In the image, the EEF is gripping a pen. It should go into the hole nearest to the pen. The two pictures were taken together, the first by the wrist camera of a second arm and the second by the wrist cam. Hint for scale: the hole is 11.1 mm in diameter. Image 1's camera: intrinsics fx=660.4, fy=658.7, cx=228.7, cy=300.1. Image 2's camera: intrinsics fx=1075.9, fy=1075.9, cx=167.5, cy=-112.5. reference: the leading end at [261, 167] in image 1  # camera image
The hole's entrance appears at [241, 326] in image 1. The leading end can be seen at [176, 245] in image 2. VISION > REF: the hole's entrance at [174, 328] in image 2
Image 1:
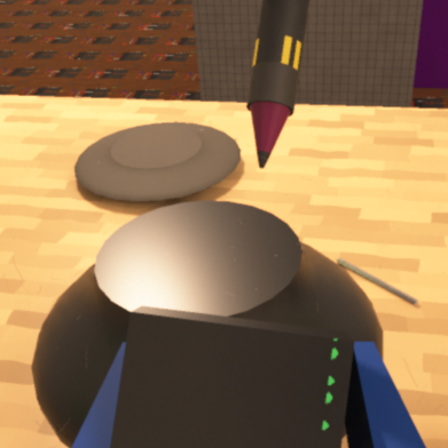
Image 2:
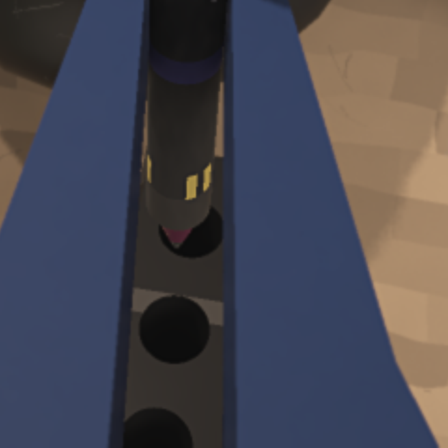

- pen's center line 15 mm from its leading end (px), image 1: [273, 84]
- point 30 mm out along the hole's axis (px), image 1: [264, 159]
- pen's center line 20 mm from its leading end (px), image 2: [180, 158]
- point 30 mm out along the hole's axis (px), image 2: [178, 220]
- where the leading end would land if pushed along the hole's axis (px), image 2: [172, 343]
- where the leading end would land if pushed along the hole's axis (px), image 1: [239, 325]
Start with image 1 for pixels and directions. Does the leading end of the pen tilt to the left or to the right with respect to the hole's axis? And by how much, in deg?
0°
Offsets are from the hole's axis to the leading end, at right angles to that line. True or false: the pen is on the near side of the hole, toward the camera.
True
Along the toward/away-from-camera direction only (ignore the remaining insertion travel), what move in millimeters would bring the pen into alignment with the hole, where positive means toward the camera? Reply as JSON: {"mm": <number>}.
{"mm": -2}
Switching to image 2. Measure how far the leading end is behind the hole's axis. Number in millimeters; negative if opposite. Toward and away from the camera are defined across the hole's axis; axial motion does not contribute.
-2
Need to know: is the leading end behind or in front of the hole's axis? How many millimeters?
2 mm in front
